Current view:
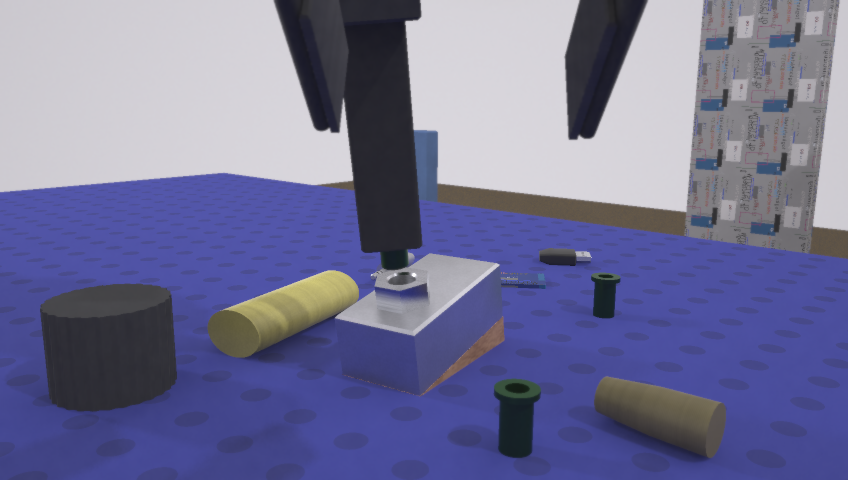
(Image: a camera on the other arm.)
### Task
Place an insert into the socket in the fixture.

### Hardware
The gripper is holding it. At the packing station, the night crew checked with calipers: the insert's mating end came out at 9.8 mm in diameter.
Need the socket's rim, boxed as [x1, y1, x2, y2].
[387, 272, 415, 284]
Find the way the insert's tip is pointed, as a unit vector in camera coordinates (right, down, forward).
[0.06, 0.92, 0.39]
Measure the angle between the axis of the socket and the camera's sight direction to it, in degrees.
67
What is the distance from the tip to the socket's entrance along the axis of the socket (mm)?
6.0
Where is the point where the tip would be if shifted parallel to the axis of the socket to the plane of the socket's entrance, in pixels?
(396, 279)
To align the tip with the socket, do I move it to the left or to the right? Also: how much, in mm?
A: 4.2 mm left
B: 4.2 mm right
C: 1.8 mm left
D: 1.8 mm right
D
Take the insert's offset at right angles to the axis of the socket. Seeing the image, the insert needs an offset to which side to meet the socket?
The right
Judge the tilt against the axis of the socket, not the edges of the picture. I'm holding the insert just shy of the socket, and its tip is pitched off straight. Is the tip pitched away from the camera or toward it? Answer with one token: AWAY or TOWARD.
AWAY
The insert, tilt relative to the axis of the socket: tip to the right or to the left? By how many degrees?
1° left
